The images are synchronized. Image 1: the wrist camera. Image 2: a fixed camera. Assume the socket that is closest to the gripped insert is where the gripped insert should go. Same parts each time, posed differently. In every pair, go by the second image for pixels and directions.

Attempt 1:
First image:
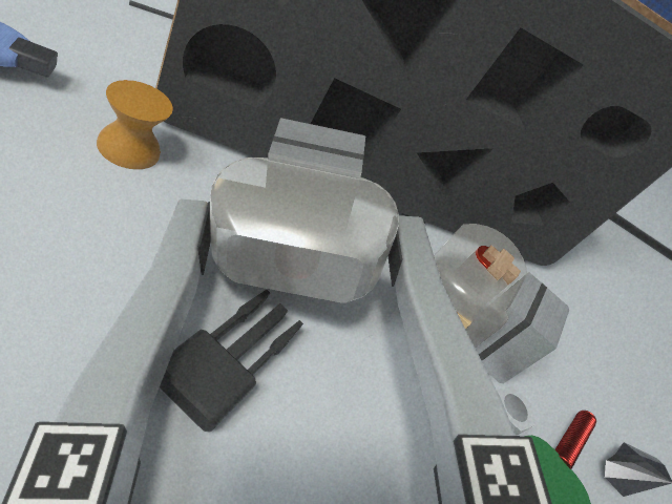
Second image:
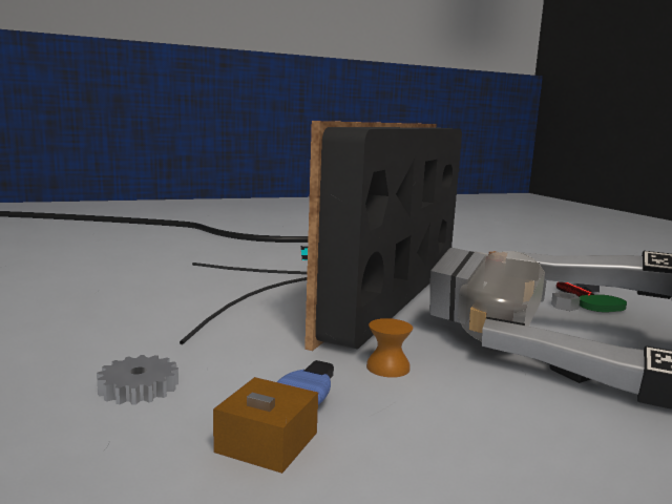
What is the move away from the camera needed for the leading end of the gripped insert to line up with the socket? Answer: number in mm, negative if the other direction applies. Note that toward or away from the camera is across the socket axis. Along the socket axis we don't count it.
+12
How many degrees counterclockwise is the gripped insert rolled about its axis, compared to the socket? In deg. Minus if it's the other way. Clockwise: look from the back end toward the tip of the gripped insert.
+17
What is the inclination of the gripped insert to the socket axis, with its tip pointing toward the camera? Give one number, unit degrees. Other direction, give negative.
-5
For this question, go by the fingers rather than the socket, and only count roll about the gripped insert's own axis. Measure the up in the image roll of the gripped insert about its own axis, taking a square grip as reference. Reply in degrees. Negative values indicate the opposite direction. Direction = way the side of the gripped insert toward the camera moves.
+3
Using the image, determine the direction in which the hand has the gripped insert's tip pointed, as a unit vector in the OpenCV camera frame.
[-0.85, -0.20, 0.48]

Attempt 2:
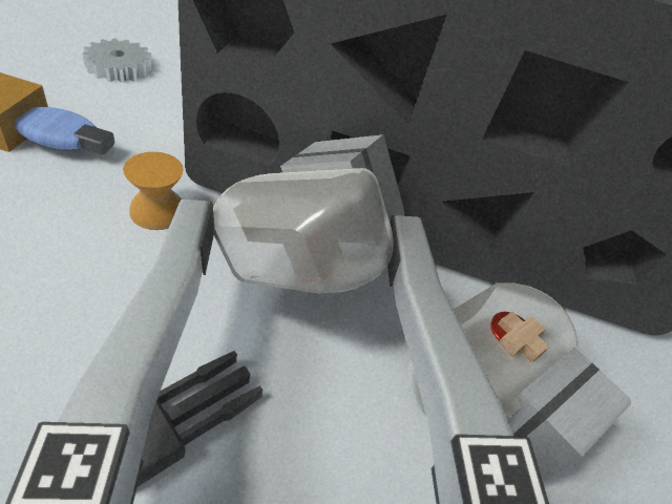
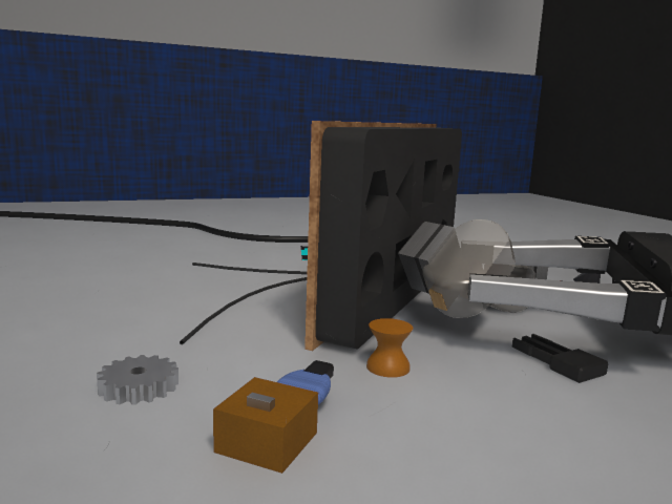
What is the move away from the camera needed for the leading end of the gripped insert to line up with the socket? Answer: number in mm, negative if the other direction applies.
+1
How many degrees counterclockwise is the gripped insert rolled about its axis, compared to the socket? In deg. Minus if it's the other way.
+34
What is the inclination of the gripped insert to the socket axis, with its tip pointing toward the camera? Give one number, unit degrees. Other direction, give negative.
-18
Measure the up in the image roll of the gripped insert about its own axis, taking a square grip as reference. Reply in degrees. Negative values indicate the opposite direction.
-29
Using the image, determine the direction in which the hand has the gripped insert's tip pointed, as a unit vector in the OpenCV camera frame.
[-0.73, -0.20, 0.66]

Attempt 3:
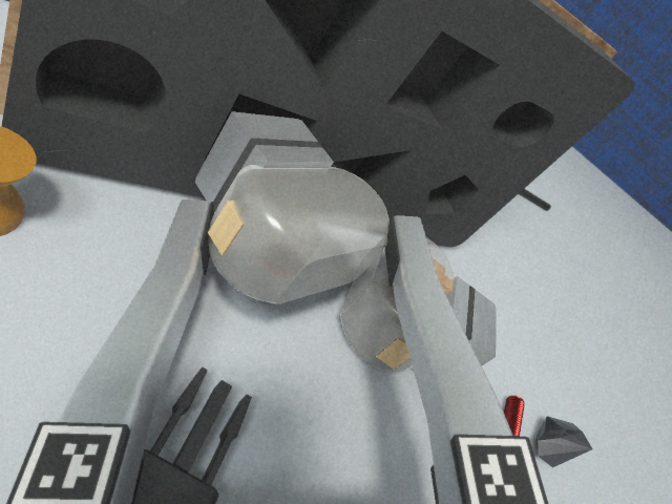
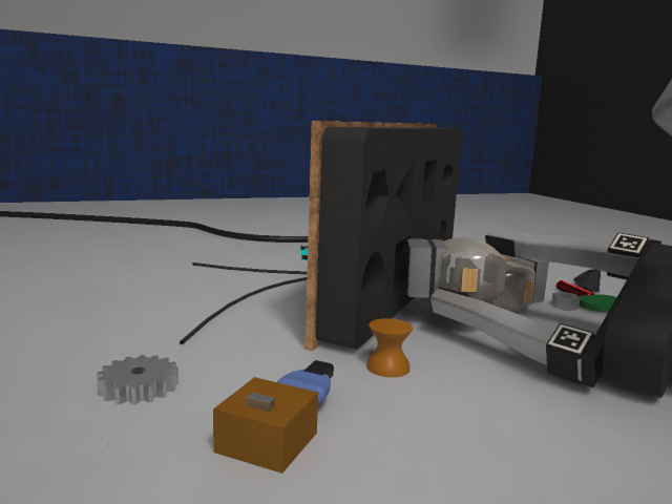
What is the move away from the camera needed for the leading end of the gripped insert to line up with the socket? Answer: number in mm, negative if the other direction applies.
+6
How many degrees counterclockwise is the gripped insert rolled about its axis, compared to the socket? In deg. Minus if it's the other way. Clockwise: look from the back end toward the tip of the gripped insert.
-2
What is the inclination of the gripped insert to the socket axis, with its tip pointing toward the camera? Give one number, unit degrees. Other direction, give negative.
+20
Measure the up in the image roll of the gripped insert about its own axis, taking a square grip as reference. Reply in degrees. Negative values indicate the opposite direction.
+33
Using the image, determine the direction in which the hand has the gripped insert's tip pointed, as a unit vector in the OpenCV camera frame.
[-1.00, -0.04, 0.06]

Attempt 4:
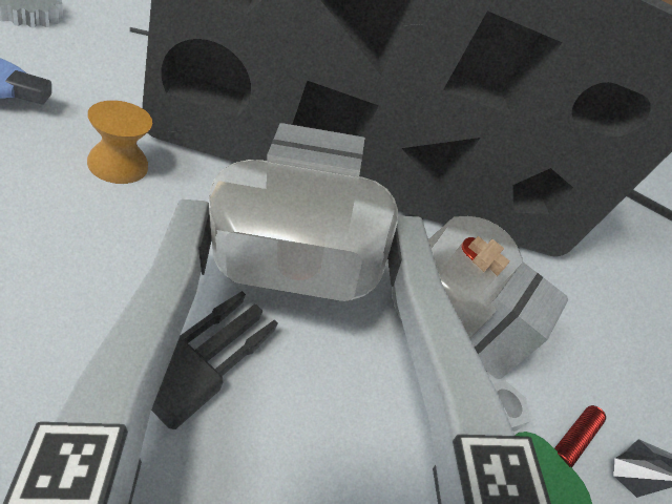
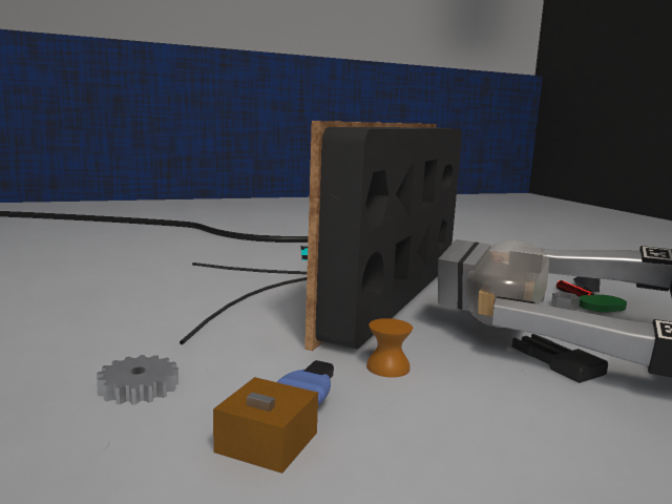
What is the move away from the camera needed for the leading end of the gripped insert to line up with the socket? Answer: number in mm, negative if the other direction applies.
+4
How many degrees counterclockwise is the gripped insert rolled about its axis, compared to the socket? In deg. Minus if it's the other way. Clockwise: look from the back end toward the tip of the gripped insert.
+13
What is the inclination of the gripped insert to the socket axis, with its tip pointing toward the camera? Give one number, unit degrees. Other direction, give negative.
-6
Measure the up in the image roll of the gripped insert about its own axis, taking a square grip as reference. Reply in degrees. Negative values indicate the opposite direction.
0
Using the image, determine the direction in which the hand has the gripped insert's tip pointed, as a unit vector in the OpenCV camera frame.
[-0.86, -0.15, 0.49]

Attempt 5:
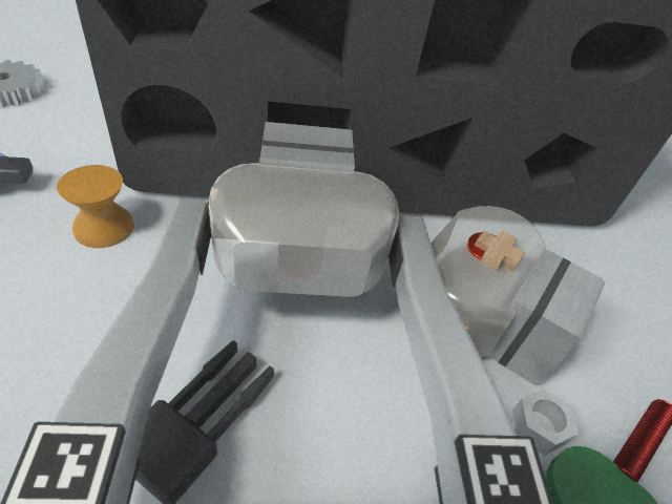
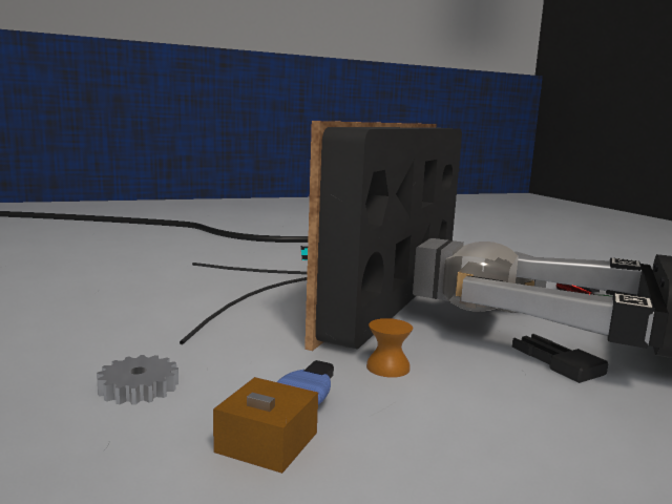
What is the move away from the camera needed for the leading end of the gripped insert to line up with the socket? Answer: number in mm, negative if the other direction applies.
0
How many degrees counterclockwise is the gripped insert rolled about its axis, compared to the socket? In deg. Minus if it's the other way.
0
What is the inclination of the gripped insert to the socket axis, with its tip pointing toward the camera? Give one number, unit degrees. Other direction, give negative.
0
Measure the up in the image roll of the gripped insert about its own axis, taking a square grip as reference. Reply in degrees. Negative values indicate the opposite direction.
0
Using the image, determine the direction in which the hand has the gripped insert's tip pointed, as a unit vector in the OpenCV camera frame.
[-0.91, -0.13, 0.39]
